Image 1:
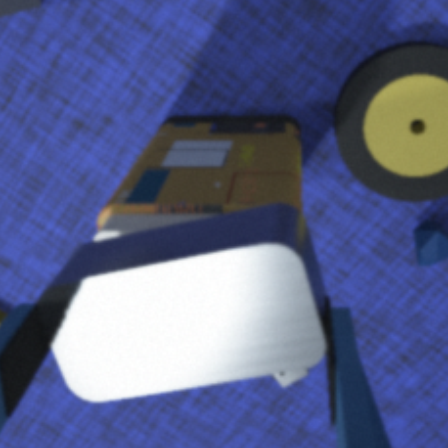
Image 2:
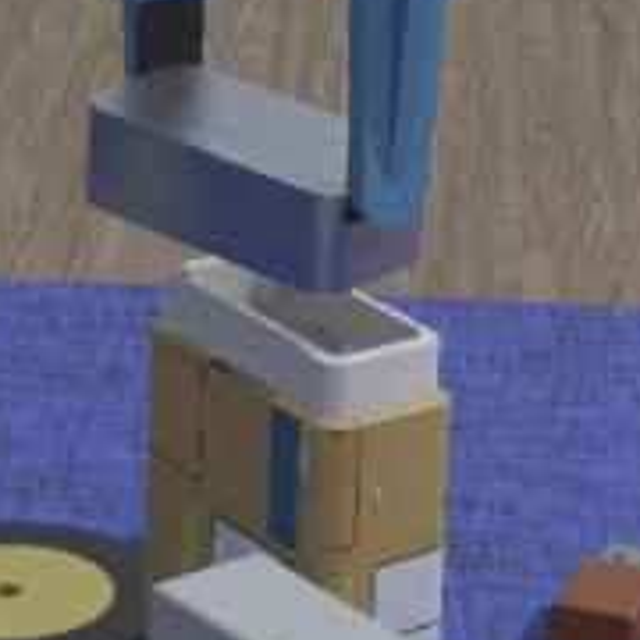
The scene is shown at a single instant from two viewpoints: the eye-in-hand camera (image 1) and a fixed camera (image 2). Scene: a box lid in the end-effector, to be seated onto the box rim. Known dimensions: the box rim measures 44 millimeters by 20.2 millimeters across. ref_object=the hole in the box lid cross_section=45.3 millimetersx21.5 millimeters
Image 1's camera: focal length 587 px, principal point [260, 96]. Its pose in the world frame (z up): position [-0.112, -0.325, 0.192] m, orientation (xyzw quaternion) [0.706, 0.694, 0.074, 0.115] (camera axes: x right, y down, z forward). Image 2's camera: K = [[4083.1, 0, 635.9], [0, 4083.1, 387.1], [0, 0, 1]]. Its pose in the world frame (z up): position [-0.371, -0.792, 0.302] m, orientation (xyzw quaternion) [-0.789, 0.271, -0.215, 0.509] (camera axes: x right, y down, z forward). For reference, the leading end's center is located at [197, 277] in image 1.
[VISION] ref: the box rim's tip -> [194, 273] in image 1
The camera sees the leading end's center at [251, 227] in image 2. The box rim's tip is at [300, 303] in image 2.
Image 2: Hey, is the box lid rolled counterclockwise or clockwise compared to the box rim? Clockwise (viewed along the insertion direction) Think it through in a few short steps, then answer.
Across its leading end, its midline runs from [126, 177] to [381, 279]
Matched to the box rim, that would run from [157, 168] to [350, 289]
So it's rolled about 14° counterclockwise
Final answer: counterclockwise

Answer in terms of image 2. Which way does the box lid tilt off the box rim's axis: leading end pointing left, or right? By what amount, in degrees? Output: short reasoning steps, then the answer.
Leading end at [251, 227]
10 mm back along its center line: [255, 163]
If it were straight, that would be at [253, 161]
The difference has a component of 2.4 px right
At about 7.03 px/mm, that's 2.4 / 7.03 = 0.3 mm
Its rear end leans asin(0.3 / 10) = 2° that way, so its leading end points left
Final answer: 2 degrees left

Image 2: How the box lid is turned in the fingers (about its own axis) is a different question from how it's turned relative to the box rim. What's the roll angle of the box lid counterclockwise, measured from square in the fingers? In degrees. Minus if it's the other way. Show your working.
Across its leading end, its midline runs from [126, 177] to [381, 279]
Square in the fingers, that would run from [157, 168] to [350, 289]
So it's rolled about 14° counterclockwise
Final answer: 14

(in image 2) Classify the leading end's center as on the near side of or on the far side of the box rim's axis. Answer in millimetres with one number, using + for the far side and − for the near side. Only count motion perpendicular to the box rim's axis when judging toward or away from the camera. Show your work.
Image 2: leading end at [251, 227], box rim at [300, 303]
Image 1: leading end at [197, 277], box rim at [194, 273]
Let g be the gap along the axis, d the offset away from image 2's camera, and s the offset to the right in image 2
s ≈ -7.3 mm
In image 2 it looks 10.7 mm out along the axis: 0.93 g + 0.38 d = 10.7
In image 1 it looks 0.8 mm across the axis (right is positive): 0.95 d - 0.32 s = 0.8
Solving: g = 12.2 mm, d = -1.6 mm
Final answer: -1.6

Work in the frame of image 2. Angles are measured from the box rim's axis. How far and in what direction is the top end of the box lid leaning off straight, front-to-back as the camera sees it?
3° toward the camera

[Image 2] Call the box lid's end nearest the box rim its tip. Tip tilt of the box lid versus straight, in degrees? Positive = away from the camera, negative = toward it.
+3°
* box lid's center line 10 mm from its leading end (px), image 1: [185, 307]
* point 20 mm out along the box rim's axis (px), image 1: [176, 332]
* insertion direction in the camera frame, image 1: [0.06, -0.27, 0.96]
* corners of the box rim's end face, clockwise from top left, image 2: [157, 269], [268, 243], [447, 339], [333, 368]
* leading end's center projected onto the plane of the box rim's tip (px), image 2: [249, 306]
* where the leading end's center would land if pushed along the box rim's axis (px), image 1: [206, 245]
